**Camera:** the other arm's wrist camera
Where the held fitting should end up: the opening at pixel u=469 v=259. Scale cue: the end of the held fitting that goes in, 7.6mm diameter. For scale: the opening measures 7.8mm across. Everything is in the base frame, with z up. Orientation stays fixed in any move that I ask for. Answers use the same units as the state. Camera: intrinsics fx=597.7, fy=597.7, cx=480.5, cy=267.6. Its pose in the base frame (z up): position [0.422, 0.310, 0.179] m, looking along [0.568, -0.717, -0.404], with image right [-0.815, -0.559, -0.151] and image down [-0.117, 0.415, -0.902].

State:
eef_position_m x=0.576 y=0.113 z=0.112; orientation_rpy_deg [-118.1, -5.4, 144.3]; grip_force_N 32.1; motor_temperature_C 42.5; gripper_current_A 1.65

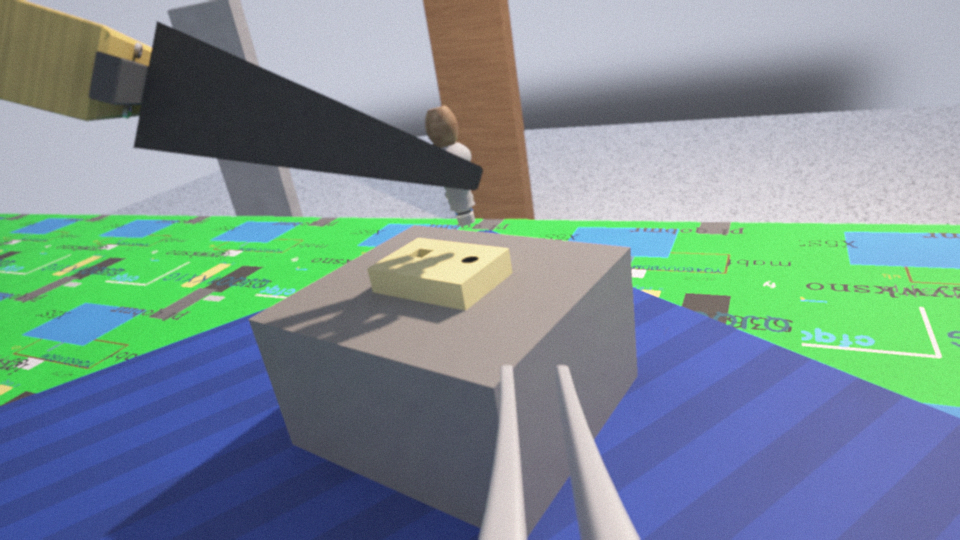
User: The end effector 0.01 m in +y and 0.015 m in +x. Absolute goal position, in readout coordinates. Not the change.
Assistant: x=0.591 y=0.123 z=0.112
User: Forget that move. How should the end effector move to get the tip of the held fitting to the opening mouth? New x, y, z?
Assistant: x=0.568 y=0.125 z=0.101
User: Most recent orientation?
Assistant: [-118.1, -5.4, 144.3]
